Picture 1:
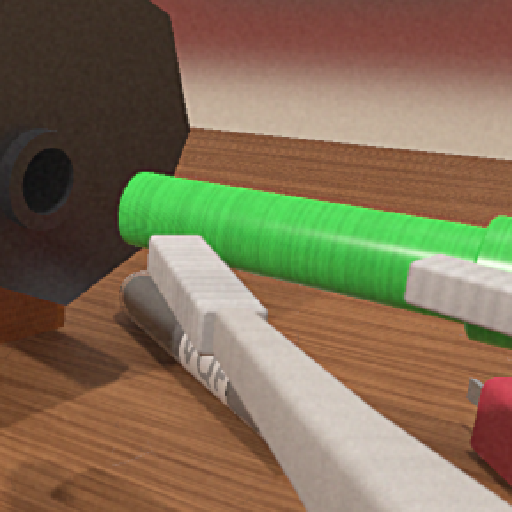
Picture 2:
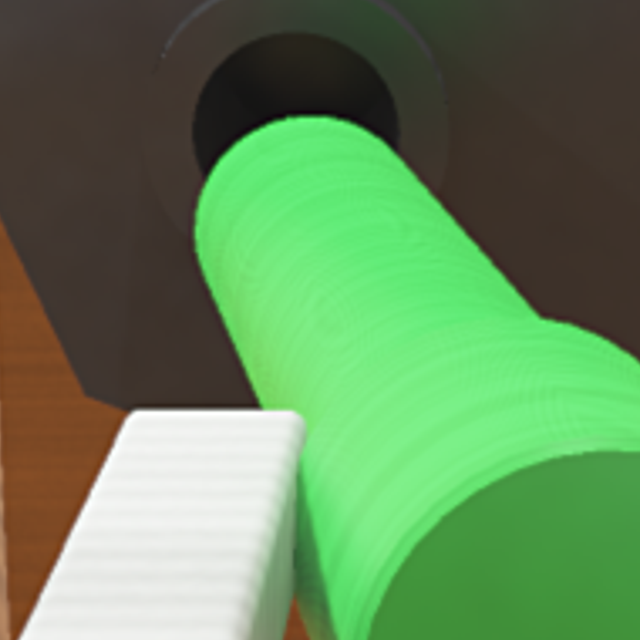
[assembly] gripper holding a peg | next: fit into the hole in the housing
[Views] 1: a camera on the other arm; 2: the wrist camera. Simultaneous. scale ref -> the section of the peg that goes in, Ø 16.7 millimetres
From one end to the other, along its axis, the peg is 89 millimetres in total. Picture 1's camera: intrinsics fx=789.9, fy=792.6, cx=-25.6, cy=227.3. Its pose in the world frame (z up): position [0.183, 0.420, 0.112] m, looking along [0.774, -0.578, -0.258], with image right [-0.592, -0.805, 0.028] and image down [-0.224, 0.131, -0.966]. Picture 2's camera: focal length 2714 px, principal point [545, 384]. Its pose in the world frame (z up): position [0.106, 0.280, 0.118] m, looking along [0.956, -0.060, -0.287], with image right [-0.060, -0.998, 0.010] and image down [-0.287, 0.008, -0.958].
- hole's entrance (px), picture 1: [48, 181]
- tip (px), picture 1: [139, 209]
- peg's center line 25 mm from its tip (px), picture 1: [243, 229]
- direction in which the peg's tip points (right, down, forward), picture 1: [-0.71, -0.19, 0.67]
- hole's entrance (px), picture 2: [296, 134]
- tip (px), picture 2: [309, 230]
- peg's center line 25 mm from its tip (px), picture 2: [362, 313]
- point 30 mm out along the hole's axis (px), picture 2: [284, 216]
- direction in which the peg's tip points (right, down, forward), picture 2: [-0.22, -0.27, 0.94]
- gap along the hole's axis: 29.3 mm
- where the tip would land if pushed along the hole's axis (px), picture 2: [317, 148]
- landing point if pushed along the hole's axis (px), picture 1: [53, 185]
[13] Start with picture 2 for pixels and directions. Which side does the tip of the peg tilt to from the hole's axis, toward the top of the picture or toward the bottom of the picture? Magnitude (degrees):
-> 1 degree down
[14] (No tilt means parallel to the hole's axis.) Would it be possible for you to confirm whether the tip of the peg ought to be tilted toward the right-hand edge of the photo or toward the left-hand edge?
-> It ought to be tilted toward the right-hand edge.
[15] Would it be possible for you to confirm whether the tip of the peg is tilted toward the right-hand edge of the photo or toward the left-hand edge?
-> It is tilted toward the left-hand edge.
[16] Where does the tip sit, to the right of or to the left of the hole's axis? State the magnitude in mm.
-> 1.8 mm right
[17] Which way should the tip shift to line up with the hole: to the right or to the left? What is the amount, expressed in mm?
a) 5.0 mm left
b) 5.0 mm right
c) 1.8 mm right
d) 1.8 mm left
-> d
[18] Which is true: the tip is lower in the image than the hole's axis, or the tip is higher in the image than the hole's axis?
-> lower
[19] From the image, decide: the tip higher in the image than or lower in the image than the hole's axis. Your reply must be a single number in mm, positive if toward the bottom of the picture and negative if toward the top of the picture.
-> 1.2
